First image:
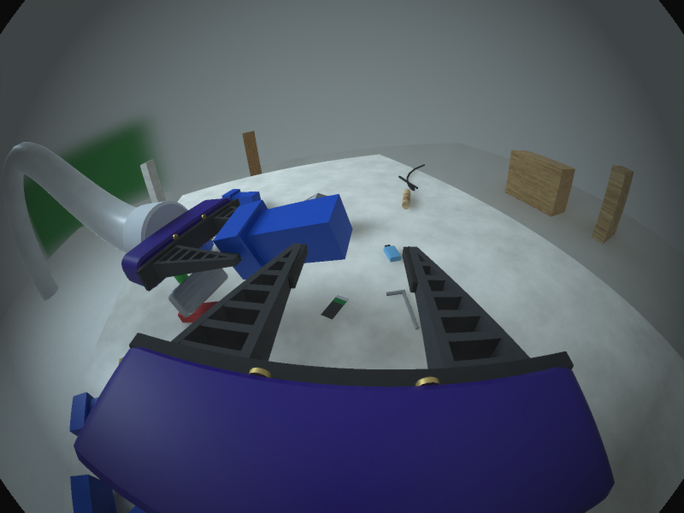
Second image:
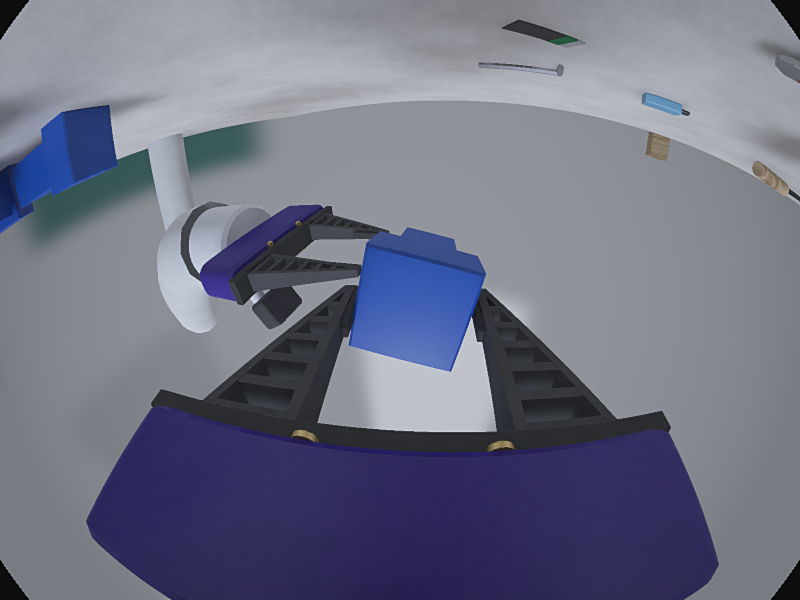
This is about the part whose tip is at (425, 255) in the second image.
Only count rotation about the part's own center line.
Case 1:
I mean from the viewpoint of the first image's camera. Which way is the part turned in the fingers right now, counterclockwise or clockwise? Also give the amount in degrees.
12.5° counterclockwise

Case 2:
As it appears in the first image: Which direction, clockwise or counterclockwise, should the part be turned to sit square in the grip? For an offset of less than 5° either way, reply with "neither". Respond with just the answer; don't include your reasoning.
Clockwise

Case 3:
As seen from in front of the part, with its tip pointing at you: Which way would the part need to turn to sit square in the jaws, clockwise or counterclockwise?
Clockwise
